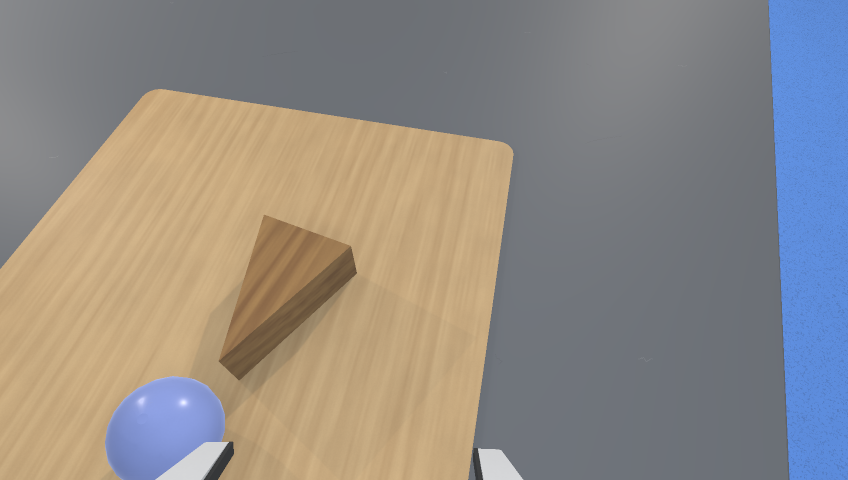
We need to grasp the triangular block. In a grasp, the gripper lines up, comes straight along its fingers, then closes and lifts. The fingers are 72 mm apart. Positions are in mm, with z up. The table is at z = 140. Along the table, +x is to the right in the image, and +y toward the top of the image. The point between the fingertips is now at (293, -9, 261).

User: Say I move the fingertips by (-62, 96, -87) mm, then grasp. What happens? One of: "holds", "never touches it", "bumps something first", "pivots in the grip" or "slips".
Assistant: slips
